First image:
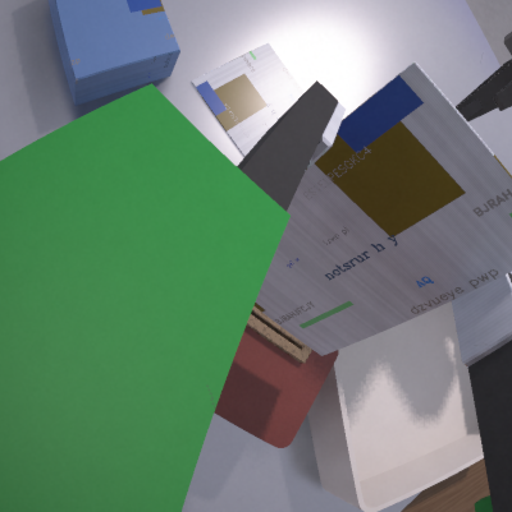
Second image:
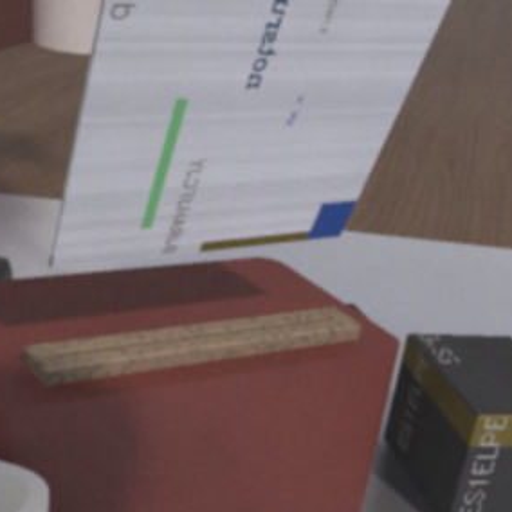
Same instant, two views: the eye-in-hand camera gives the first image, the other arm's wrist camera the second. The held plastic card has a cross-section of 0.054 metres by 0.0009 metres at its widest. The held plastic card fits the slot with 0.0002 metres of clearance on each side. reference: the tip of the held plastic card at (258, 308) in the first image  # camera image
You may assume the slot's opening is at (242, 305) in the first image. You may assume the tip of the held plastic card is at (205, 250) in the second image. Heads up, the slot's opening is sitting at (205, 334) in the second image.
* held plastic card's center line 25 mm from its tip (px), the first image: (308, 280)
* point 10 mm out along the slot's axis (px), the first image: (251, 304)

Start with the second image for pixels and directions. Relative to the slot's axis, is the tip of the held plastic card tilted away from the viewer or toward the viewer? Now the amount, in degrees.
away, 19 degrees

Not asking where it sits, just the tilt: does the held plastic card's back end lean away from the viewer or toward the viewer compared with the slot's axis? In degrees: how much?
toward, 19 degrees
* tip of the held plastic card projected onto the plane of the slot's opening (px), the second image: (195, 332)

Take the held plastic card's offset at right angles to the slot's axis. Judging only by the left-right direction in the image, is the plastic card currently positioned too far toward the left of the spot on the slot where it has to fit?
Yes
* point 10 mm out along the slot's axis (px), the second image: (212, 279)
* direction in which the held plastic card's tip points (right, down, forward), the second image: [-0.29, 0.62, 0.73]

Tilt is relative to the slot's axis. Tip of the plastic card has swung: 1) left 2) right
1

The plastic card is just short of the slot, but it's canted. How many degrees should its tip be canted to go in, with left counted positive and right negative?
-10°
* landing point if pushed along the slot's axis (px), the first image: (243, 309)
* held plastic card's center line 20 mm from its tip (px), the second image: (240, 149)
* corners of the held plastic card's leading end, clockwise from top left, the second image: (57, 264), (330, 234), (333, 238), (59, 268)
